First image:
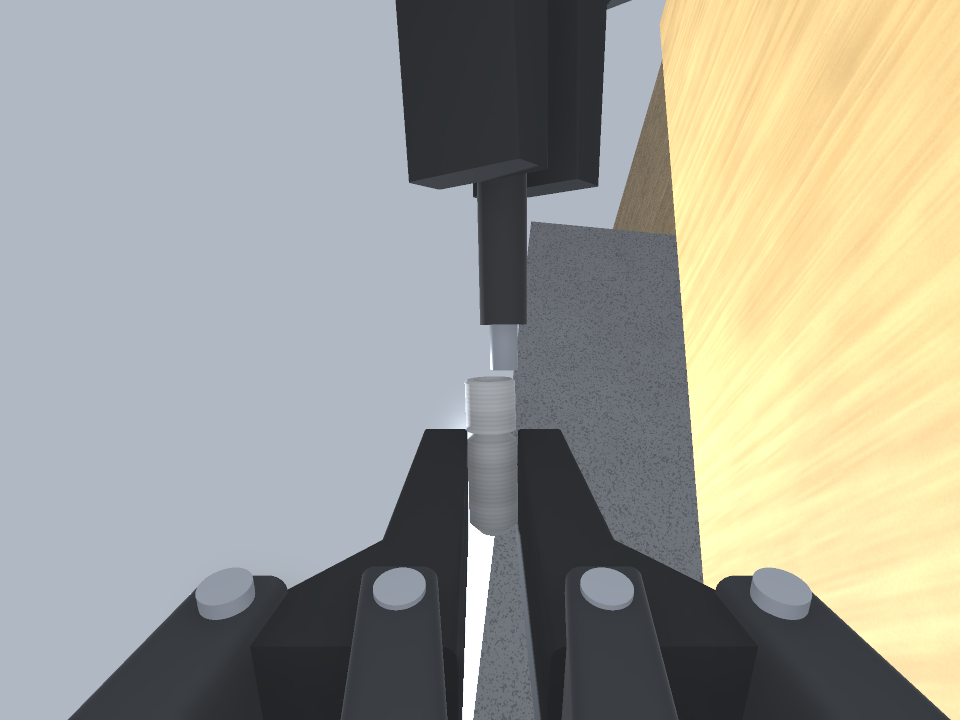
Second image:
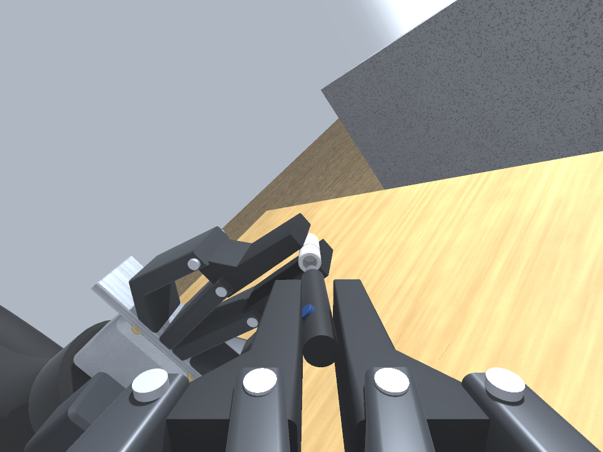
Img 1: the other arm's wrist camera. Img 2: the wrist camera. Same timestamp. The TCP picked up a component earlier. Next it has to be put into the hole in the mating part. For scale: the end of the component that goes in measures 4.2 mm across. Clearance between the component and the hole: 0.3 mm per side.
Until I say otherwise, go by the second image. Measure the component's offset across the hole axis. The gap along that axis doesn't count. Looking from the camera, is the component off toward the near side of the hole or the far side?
Far side
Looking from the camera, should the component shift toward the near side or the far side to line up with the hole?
Near side
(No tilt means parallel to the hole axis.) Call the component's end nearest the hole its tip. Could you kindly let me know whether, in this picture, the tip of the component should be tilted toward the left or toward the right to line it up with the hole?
The tip should be tilted toward the right.
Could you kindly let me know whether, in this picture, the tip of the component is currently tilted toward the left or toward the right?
The tip is tilted toward the left.
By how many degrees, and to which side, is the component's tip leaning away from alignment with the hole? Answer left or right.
2 degrees, left
